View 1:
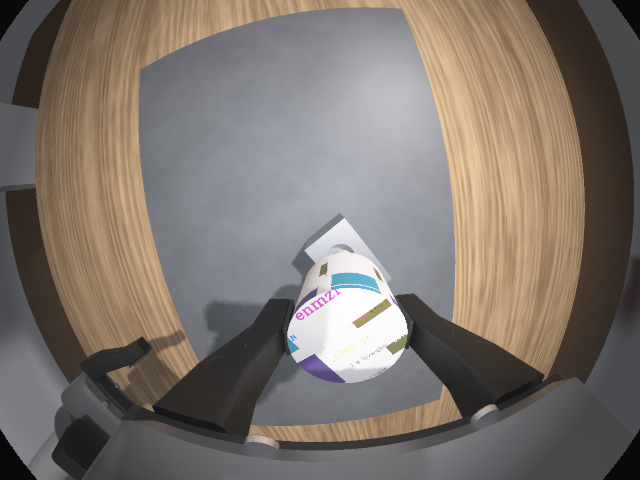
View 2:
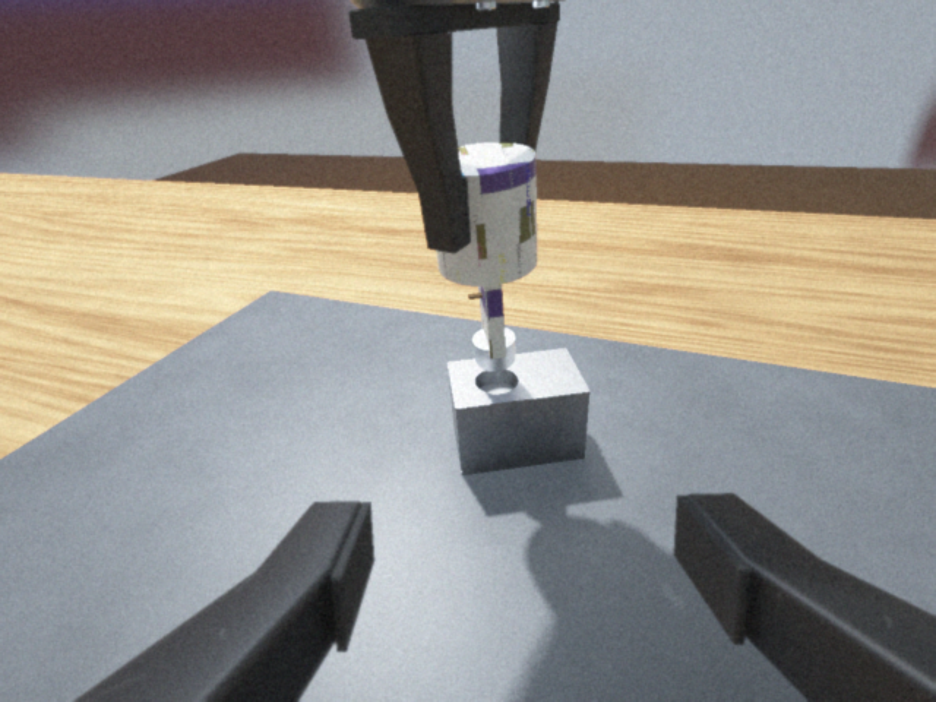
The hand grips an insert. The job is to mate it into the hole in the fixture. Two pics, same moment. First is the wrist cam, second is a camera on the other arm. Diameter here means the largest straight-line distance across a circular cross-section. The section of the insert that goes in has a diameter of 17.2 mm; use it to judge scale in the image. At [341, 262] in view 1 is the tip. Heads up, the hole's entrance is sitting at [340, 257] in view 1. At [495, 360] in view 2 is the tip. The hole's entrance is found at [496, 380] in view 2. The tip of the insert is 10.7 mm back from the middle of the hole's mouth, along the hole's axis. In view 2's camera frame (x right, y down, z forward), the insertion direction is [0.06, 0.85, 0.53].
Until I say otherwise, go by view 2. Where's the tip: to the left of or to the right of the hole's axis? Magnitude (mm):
0.0 mm
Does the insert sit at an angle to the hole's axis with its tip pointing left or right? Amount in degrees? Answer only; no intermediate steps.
2° right
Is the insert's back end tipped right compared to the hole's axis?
no
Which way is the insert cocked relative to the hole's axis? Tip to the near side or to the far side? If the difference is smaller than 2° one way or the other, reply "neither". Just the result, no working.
far side
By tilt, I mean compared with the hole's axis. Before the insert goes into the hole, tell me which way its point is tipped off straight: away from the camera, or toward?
Away
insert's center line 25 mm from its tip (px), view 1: [343, 276]
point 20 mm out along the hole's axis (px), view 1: [343, 267]
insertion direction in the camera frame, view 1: [0.00, -0.18, 0.98]
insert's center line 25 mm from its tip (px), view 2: [491, 309]
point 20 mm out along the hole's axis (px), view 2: [495, 341]
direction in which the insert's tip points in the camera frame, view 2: [0.10, 0.81, 0.57]
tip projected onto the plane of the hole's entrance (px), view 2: [496, 380]
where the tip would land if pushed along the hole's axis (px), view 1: [340, 257]
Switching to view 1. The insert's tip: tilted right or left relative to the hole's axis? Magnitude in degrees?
3° right
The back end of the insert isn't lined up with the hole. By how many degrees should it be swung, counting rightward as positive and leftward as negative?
+3°
